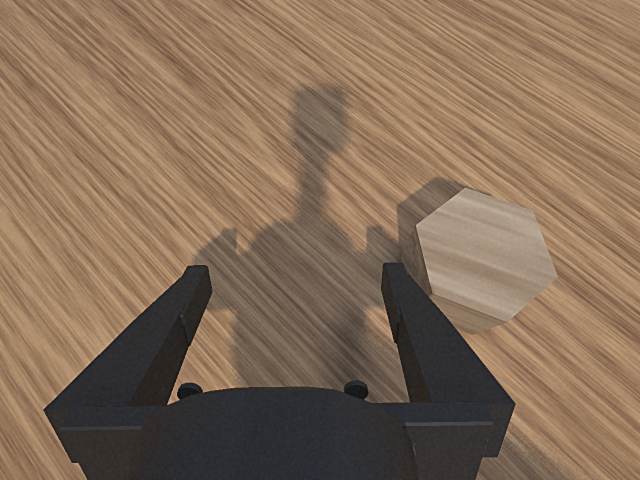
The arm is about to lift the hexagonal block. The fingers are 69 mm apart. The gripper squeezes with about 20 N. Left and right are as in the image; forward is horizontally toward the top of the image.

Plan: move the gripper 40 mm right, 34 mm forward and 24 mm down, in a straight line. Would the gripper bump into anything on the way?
Yes.

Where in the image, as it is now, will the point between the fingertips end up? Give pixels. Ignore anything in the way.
(381, 225)

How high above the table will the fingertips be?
19 mm
